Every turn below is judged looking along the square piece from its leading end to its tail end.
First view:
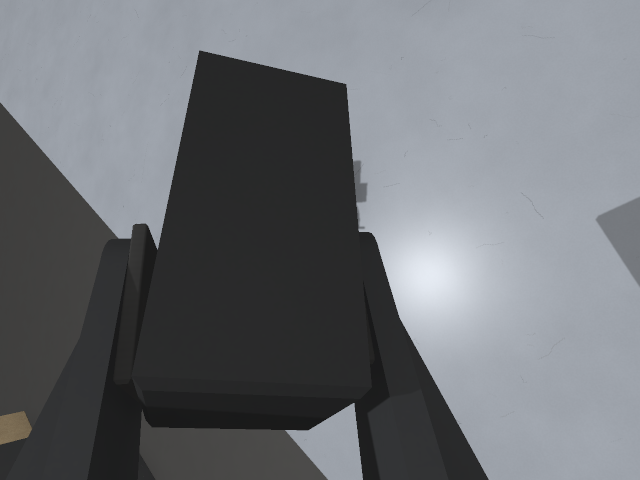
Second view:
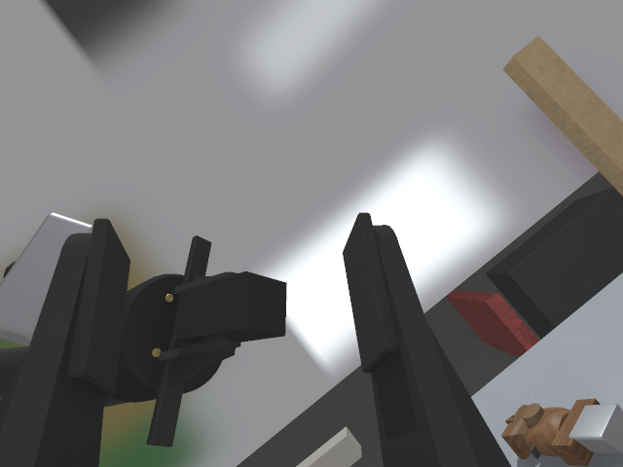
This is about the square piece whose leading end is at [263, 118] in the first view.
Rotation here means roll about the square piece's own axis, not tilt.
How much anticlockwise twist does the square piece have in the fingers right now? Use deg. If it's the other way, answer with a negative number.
9
